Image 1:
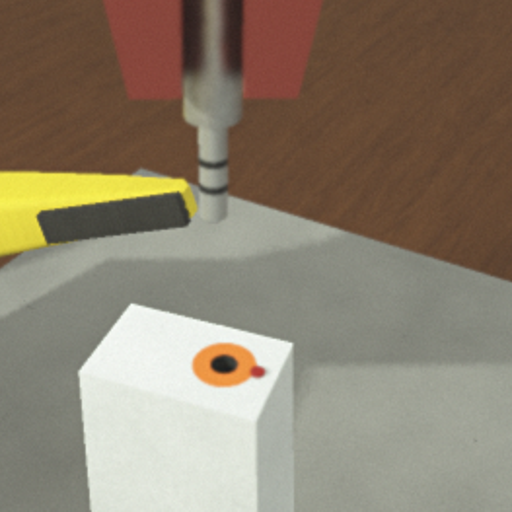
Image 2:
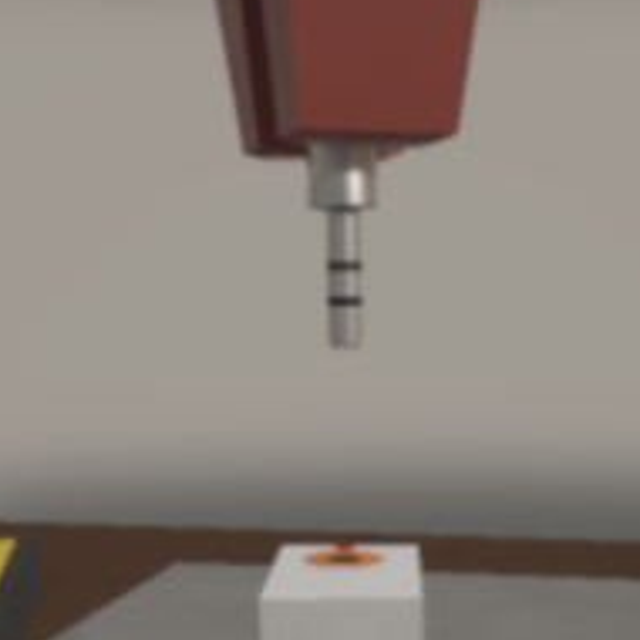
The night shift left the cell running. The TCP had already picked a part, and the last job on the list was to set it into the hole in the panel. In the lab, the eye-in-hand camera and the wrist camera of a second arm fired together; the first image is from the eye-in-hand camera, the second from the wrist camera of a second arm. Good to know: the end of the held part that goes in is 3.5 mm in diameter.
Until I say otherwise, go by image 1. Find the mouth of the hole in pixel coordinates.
(224, 364)

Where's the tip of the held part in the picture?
(213, 217)

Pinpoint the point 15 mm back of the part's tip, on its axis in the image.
(213, 107)

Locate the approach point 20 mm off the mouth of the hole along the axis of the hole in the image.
(220, 232)

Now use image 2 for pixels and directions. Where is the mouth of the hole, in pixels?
(343, 559)

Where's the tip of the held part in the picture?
(345, 348)

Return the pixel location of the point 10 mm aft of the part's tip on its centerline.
(343, 248)

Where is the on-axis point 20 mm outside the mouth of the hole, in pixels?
(341, 370)

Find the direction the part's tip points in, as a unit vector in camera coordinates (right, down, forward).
[0.02, 0.98, 0.17]

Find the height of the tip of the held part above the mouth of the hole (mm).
22 mm

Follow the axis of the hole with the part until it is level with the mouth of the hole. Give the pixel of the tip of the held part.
(348, 560)

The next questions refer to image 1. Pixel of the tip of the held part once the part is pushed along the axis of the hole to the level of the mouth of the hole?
(218, 365)

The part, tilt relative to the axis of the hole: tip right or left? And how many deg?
left, 1°

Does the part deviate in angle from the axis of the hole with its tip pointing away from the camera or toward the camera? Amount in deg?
0°

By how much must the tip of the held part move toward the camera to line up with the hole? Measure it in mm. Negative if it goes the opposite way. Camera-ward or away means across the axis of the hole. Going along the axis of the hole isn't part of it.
0

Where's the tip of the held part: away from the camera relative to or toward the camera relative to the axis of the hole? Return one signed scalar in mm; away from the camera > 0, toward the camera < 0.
0

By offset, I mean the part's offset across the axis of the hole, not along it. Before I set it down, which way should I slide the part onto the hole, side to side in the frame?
Right

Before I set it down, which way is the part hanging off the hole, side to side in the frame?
Left
